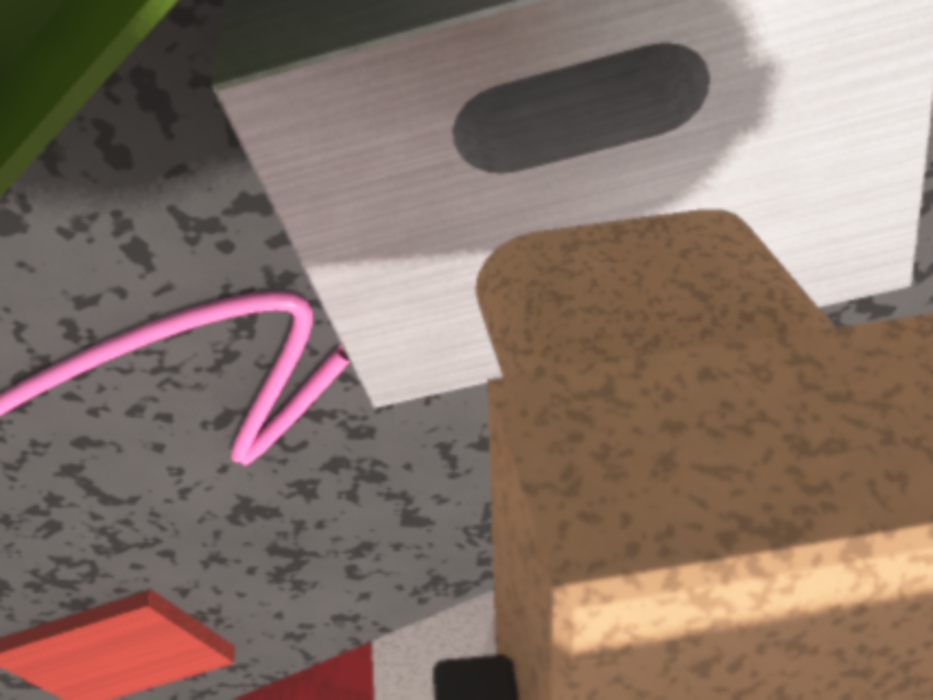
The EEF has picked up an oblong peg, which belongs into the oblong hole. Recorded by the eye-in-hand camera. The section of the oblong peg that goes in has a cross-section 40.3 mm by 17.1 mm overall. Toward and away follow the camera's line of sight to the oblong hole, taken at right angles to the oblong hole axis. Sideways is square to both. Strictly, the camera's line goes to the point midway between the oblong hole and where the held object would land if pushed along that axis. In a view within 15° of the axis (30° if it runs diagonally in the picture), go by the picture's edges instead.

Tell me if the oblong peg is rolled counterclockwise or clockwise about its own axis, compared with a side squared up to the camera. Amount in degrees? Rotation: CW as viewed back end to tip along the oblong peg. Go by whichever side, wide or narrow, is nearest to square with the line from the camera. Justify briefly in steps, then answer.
Across its tip, its midline runs from [477, 290] to [752, 251]
Square to the camera, that would run from [492, 337] to [745, 201]
So it's rolled about 26° clockwise
So: 26° clockwise
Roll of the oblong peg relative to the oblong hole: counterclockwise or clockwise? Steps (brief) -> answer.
Across its tip, its midline runs from [477, 290] to [752, 251]
Matched to the oblong hole, that would run from [481, 314] to [752, 226]
So it's rolled about 13° clockwise
So: clockwise
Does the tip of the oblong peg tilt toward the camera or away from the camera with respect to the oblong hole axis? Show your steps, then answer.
If it were straight, the oblong peg would be seen about 49° from end-on
It's seen about 41° from end-on
Its back end leans 49 - 41 = 8° toward the camera, so its tip points away from the camera
So: away
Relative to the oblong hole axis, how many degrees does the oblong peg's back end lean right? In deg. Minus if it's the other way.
7
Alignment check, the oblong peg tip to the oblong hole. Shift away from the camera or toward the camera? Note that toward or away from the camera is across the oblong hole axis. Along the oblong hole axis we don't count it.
toward
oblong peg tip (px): [616, 270]
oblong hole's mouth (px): [579, 111]
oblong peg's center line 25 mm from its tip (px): [687, 394]
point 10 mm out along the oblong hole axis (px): [594, 150]
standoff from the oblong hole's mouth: 29.4 mm
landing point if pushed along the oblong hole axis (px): [572, 142]
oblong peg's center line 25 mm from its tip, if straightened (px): [667, 421]
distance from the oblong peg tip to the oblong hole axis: 6.2 mm
